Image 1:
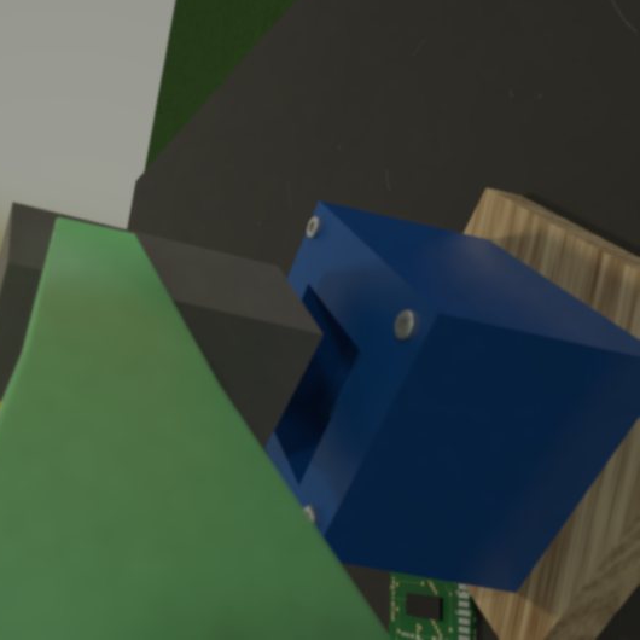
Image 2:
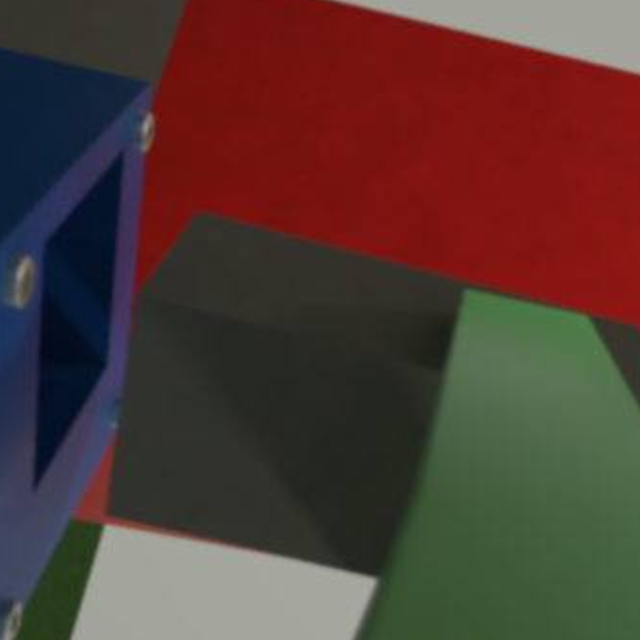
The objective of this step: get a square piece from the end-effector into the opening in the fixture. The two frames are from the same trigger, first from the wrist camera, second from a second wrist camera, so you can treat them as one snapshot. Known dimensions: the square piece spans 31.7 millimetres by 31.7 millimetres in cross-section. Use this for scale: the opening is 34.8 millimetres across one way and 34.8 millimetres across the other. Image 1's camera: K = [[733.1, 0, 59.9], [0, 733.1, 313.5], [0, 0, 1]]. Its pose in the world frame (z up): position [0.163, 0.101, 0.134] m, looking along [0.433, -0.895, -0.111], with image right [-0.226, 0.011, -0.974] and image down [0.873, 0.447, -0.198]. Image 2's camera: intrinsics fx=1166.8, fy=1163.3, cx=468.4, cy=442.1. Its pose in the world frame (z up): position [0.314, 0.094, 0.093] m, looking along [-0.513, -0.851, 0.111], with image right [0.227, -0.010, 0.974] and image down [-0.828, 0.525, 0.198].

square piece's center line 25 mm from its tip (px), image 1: (167, 333)
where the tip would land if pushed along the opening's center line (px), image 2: (79, 341)
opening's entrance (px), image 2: (80, 314)
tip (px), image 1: (270, 356)
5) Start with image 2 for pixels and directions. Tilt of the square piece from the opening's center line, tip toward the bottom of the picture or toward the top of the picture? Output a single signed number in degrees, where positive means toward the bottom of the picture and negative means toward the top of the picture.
-2
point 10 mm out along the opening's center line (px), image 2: (156, 330)
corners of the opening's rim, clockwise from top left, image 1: (308, 283), (362, 353), (299, 486), (259, 399)
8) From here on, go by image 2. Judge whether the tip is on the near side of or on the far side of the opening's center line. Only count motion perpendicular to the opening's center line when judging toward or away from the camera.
far side
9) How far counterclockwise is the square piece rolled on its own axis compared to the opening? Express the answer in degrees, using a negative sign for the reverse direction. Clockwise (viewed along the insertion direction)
-3
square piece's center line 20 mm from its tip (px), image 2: (298, 392)
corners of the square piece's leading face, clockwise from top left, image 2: (197, 210), (166, 404), (104, 515), (135, 293)
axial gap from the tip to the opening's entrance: 9.8 mm
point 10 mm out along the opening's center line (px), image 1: (263, 371)
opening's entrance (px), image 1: (303, 379)
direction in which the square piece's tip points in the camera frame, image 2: [-0.97, -0.24, -0.10]
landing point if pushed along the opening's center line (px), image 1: (310, 364)
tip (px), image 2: (152, 356)
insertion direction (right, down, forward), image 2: [-0.97, -0.20, -0.11]
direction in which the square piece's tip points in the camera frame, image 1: [0.97, 0.21, 0.15]
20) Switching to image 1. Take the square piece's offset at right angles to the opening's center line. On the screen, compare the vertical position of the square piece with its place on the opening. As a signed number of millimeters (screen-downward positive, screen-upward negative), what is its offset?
-3.8 mm
